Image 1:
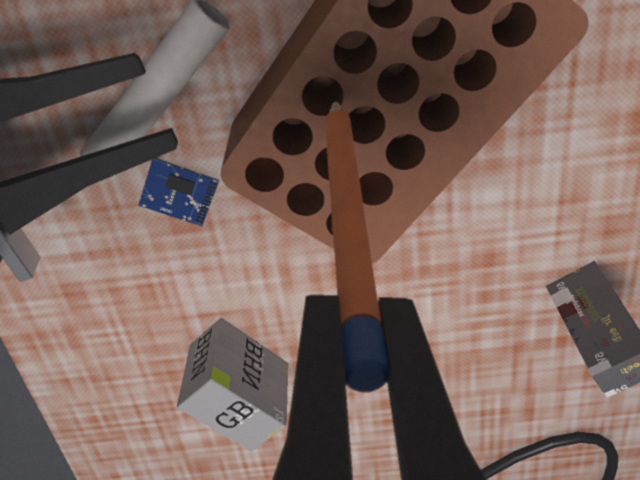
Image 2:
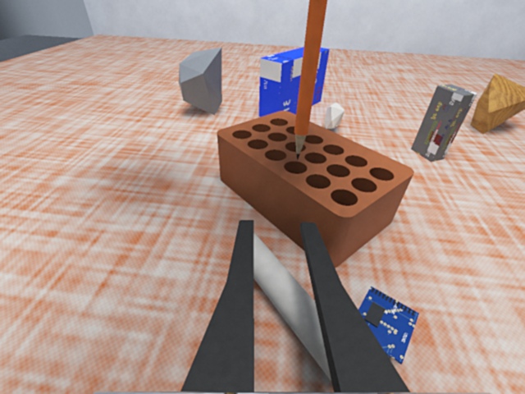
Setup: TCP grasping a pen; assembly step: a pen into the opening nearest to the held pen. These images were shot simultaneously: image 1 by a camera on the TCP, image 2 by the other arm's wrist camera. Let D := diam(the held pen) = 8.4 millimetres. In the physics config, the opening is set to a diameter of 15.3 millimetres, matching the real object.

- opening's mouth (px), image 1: [322, 96]
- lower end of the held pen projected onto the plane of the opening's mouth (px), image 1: [334, 96]
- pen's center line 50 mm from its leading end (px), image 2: [307, 79]
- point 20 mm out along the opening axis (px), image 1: [324, 118]
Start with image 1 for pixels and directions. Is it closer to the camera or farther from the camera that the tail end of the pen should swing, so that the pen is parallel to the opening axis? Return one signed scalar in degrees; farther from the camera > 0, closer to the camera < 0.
0
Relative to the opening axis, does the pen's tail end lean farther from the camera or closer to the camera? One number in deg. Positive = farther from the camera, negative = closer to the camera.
0
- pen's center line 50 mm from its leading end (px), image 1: [342, 163]
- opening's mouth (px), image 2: [295, 167]
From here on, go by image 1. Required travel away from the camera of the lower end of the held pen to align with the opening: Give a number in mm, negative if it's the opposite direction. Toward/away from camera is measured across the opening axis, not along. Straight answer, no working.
-1
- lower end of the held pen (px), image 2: [297, 159]
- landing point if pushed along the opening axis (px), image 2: [296, 163]
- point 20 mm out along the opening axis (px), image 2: [299, 139]
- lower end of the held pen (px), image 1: [335, 100]
